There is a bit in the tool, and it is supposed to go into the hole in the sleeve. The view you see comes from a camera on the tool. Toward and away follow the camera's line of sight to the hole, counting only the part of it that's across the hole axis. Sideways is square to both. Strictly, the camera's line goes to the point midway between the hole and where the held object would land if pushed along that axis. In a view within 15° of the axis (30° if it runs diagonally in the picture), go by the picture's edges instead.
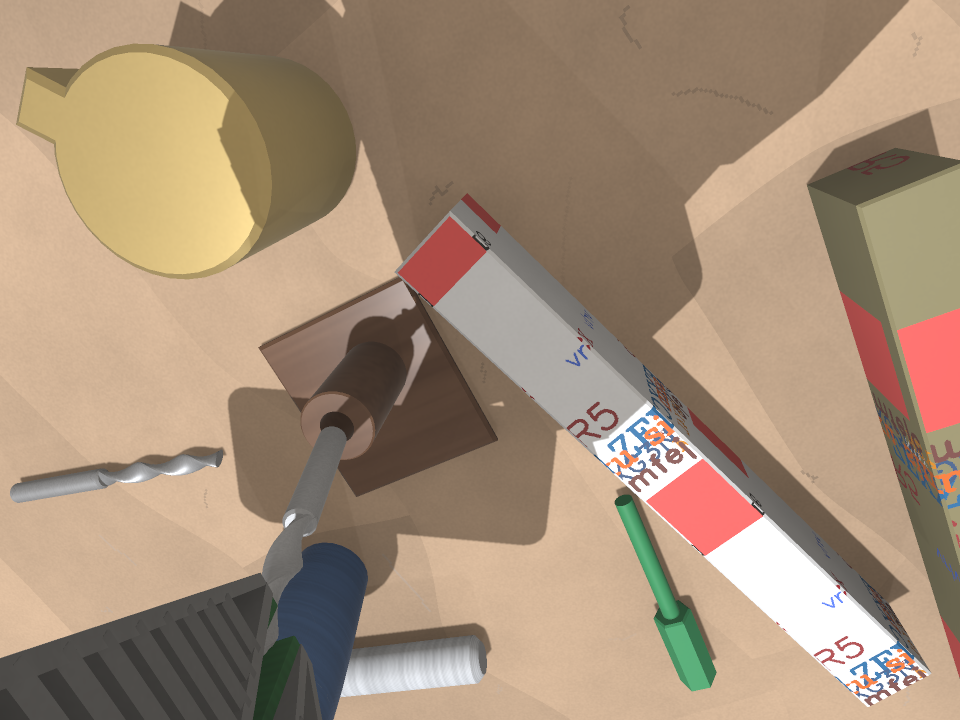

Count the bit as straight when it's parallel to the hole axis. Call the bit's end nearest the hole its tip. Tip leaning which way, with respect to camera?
Away from the camera.
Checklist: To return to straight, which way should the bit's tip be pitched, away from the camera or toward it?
The tip should be pitched 5° toward the camera.
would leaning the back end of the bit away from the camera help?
yes
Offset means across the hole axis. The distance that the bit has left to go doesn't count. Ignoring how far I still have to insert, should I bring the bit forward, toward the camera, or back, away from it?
I should bring it forward.
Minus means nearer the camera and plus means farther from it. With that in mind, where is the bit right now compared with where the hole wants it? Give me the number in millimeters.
+1 mm
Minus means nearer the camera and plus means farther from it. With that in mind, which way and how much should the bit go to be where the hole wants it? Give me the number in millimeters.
-1 mm
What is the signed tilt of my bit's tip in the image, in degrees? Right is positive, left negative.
-6°
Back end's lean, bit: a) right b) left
a
